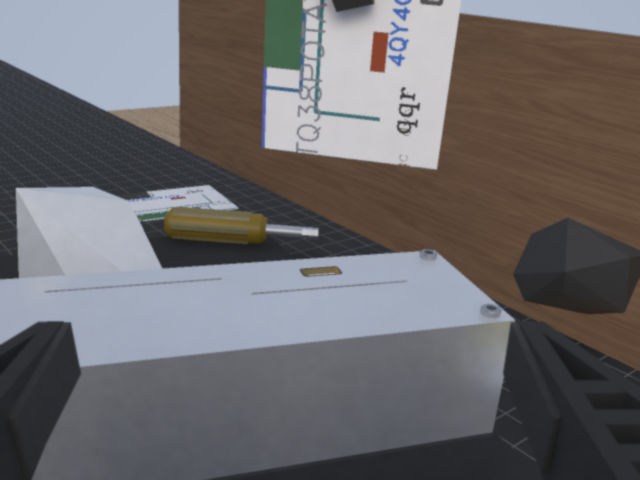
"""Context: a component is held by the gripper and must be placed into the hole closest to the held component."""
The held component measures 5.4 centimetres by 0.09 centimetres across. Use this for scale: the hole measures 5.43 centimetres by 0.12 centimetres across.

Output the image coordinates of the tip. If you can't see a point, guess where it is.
[347, 158]
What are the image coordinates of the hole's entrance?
[332, 287]
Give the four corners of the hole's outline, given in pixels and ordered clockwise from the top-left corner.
[254, 292], [404, 280], [405, 282], [255, 294]
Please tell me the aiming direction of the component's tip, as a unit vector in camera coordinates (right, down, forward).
[-0.06, 0.90, 0.43]
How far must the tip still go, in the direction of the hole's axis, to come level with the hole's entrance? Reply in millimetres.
43.7 mm
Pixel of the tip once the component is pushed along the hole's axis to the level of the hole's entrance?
[336, 286]
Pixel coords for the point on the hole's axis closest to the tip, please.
[343, 158]
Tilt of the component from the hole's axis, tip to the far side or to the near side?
Far side
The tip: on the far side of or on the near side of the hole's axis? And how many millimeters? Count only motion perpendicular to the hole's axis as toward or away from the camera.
Far side, 0.6 mm
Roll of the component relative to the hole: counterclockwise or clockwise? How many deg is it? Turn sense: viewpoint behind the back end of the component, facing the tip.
Clockwise, 29°
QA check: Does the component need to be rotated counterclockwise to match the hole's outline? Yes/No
Yes
